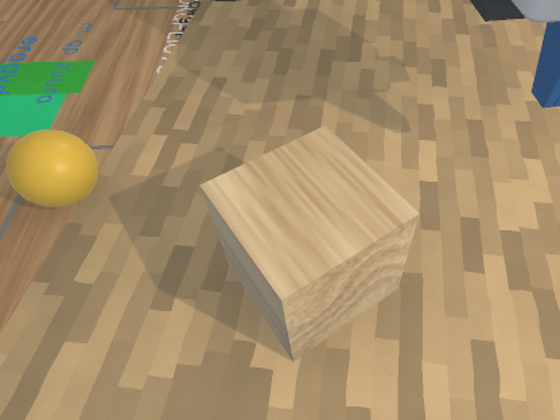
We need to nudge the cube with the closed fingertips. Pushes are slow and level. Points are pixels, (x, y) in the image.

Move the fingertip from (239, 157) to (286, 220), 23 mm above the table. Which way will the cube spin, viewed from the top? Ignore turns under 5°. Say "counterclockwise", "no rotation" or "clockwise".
no rotation
